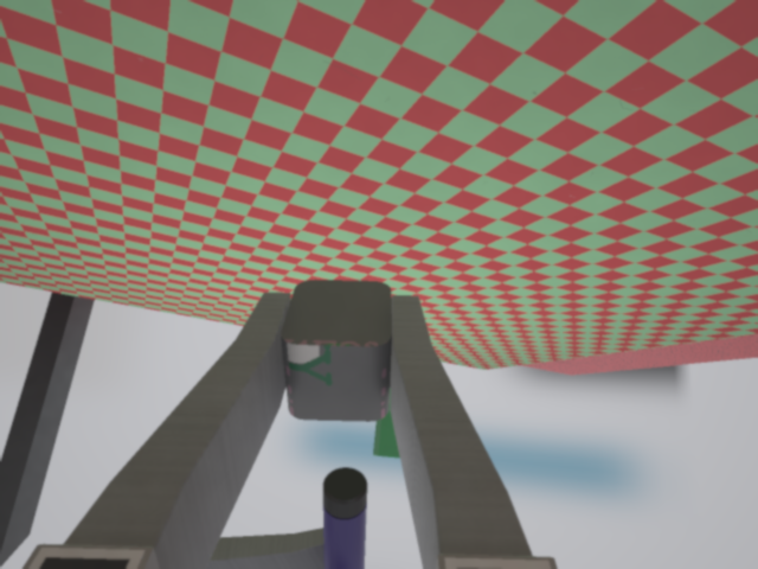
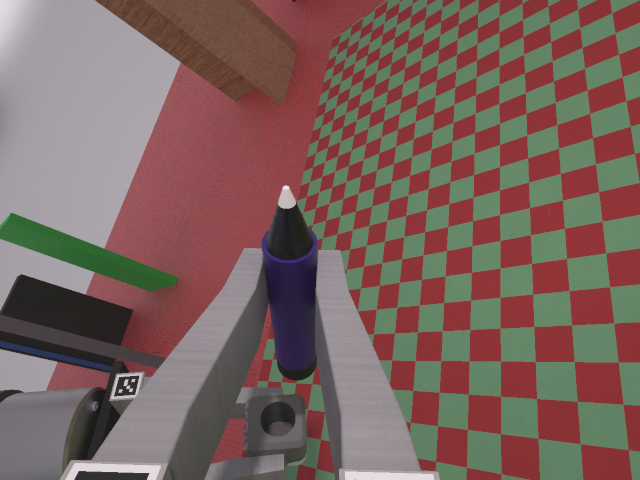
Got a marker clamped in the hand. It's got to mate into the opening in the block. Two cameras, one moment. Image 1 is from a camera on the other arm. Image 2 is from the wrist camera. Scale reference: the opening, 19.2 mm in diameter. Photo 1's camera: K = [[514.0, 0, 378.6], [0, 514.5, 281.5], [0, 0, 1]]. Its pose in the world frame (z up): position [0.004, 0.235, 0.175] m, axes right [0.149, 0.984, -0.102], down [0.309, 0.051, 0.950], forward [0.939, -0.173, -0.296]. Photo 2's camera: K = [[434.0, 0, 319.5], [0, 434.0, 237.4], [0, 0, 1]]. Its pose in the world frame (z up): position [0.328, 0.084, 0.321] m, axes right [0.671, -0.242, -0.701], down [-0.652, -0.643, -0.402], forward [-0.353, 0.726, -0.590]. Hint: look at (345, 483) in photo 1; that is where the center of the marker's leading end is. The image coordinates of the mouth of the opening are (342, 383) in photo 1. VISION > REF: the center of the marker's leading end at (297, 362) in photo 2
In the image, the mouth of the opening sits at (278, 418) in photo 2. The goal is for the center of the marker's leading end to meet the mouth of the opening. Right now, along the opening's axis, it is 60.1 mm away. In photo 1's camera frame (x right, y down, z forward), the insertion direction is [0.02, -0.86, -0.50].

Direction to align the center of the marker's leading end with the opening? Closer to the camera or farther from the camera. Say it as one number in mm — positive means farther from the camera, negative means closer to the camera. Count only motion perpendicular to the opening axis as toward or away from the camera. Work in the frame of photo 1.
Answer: -10.3
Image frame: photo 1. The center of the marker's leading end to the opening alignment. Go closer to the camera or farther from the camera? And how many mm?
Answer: closer, 10.3 mm
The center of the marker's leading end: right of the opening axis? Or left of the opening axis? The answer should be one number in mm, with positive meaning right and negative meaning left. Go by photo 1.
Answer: 0.0
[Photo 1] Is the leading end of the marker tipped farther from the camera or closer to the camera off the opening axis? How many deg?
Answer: farther, 1.8 deg
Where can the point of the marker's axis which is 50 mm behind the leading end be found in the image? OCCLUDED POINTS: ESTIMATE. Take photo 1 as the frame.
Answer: (344, 562)
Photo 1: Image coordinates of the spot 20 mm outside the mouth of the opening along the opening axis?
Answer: (343, 429)
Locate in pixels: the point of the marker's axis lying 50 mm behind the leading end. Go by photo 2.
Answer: (292, 295)
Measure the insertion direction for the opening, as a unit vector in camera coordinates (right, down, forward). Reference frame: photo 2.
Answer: [-0.04, 0.71, 0.70]
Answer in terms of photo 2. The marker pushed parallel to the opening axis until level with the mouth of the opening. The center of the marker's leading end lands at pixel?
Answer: (297, 419)
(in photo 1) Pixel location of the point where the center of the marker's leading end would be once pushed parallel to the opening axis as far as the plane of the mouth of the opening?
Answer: (342, 362)
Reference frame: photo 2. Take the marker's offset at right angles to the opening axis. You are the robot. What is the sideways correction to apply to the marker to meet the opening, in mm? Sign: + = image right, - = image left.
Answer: -10.3 mm
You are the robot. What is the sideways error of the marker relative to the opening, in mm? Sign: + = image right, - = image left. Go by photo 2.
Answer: +10.3 mm
